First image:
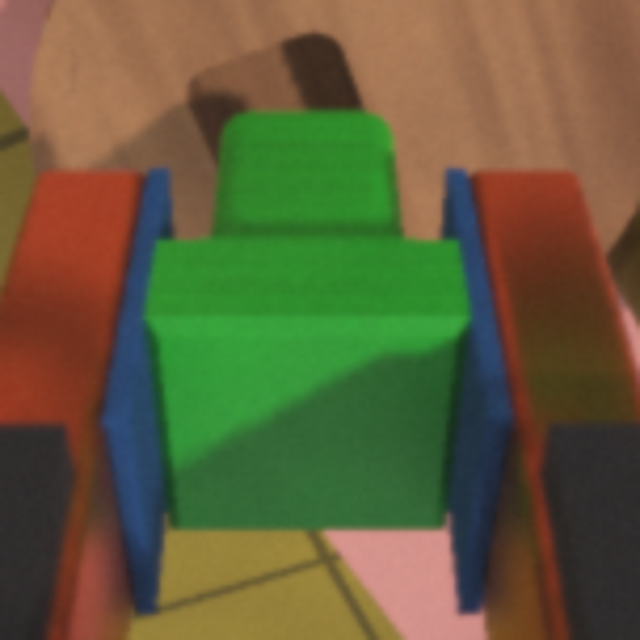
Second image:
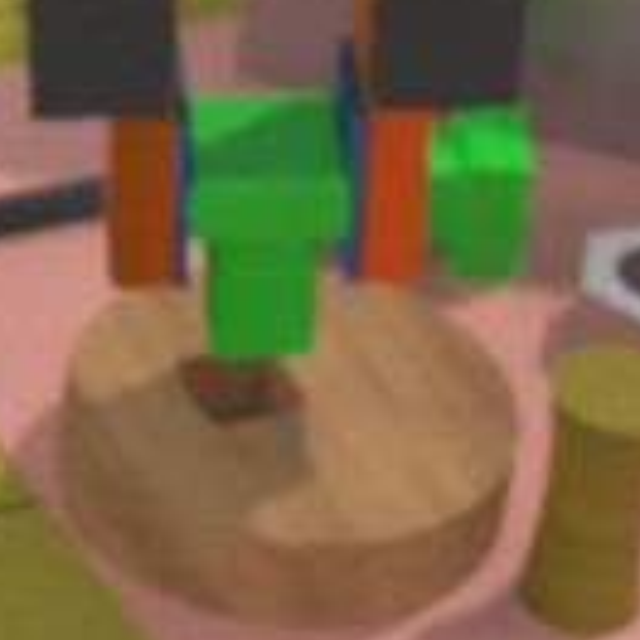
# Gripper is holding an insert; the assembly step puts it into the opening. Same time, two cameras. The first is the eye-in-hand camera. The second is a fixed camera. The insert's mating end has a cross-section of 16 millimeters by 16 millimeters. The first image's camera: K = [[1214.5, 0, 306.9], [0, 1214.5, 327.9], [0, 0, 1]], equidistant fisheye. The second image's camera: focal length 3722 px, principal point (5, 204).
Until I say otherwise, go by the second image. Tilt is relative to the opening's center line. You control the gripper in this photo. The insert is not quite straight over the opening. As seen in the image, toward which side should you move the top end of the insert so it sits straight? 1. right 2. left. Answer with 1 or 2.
1
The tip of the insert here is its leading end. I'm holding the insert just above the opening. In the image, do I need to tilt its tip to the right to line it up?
No
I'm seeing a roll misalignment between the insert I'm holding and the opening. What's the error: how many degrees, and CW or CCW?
19° CW
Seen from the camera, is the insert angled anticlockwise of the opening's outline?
No
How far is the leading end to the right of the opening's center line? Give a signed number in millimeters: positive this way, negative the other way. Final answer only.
1.6
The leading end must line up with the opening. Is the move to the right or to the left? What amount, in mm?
1.6 mm left
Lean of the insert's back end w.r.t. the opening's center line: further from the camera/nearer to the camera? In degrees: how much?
3° nearer
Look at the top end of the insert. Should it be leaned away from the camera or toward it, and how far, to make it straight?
Away from the camera, 3 degrees
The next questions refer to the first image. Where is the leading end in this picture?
(307, 184)
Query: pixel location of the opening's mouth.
(282, 119)
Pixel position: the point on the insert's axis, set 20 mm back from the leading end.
(307, 318)
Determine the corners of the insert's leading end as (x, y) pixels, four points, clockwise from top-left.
(220, 112), (394, 112), (387, 251), (227, 251)
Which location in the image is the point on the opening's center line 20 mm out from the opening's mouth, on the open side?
(297, 224)
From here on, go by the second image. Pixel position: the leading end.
(258, 322)
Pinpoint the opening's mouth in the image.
(239, 384)
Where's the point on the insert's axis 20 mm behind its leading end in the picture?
(261, 214)
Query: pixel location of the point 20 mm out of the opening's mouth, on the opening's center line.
(253, 276)
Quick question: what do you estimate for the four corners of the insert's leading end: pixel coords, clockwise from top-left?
(201, 290), (308, 287), (317, 355), (208, 358)
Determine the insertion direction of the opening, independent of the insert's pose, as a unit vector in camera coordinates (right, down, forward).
[-0.07, 0.82, 0.57]
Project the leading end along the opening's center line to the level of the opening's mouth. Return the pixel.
(249, 387)
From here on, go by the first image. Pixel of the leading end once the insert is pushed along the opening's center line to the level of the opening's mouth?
(297, 124)
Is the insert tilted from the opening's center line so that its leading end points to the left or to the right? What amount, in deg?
5° right
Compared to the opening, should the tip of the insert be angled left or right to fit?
Left.
